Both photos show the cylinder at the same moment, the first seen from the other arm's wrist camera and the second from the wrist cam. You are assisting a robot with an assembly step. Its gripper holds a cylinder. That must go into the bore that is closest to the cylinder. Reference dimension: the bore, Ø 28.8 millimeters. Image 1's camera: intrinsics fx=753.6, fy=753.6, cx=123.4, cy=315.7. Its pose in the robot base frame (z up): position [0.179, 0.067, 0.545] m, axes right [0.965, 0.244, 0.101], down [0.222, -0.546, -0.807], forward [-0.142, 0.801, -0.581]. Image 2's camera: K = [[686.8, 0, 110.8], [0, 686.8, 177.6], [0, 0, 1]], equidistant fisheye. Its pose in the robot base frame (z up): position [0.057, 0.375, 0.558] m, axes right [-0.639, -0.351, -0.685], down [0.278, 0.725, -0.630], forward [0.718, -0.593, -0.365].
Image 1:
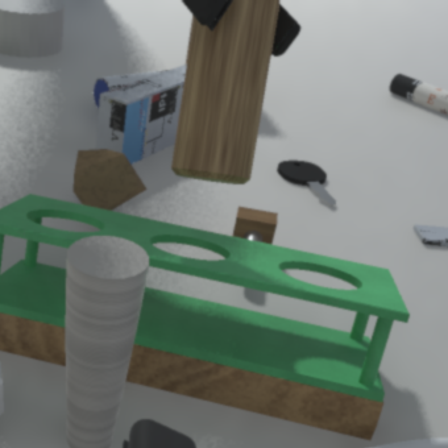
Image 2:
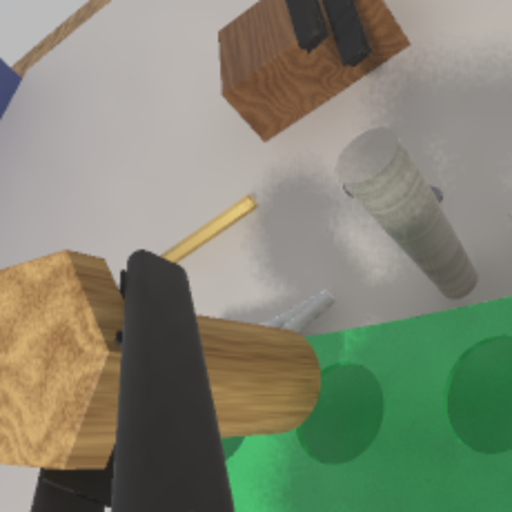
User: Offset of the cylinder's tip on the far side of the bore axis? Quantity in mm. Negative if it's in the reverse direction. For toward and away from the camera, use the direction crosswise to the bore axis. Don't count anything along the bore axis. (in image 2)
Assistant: 3.5
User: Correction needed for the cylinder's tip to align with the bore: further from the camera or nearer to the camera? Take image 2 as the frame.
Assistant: nearer
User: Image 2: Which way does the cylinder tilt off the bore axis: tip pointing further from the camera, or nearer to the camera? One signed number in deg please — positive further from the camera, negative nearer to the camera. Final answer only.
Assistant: 7
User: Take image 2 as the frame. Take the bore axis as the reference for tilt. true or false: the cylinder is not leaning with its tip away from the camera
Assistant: false
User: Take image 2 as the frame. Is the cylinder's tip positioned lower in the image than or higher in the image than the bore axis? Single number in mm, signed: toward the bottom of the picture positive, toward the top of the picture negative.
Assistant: -2.8
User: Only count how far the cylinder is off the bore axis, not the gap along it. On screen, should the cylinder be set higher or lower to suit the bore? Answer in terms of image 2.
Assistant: lower
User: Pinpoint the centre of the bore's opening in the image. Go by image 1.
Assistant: [189, 246]
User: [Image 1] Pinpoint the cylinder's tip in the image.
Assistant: [209, 179]
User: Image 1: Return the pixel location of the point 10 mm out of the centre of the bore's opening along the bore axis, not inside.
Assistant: [195, 219]
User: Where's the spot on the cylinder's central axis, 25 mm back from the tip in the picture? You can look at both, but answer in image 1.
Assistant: [221, 103]
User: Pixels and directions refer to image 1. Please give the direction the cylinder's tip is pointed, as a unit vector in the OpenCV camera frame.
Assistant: [-0.14, 0.98, 0.15]
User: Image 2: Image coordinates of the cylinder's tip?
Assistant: [278, 381]
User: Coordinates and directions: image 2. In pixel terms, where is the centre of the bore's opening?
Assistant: [338, 412]
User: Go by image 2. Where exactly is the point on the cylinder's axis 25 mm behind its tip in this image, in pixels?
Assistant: [216, 378]
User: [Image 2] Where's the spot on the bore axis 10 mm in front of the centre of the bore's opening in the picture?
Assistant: [318, 406]
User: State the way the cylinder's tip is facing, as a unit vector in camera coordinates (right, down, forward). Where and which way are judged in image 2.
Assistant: [0.73, 0.25, 0.64]
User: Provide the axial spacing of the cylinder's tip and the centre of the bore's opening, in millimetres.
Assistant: 24.9 mm
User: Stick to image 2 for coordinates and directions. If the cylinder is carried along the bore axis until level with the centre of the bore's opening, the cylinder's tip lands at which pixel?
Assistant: [331, 400]
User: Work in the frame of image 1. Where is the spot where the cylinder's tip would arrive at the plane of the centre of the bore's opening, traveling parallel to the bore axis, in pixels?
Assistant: [195, 250]
